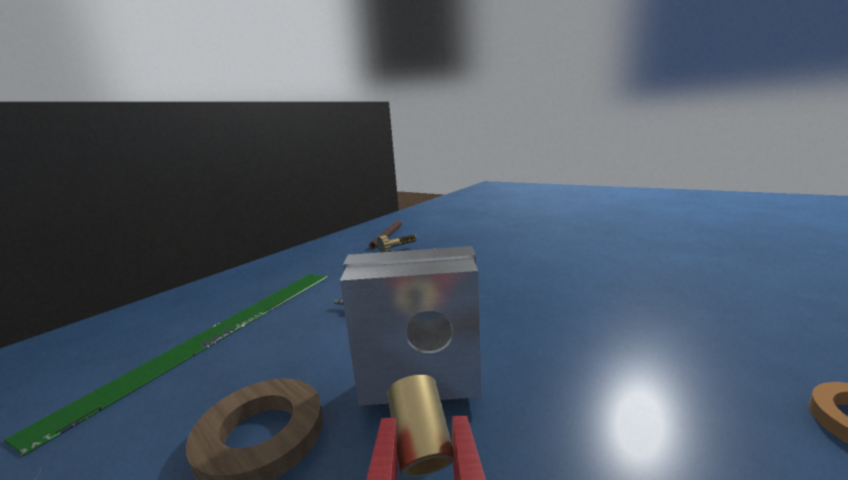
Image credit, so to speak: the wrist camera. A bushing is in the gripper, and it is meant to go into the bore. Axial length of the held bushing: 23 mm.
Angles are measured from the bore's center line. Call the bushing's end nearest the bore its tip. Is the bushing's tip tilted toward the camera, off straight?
Yes.
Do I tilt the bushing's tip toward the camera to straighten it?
No.
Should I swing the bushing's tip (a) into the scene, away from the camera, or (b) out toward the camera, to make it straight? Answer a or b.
a
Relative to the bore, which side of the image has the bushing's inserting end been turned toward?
Left
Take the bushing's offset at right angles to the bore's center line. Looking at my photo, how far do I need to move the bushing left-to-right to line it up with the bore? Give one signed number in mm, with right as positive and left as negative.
+7 mm
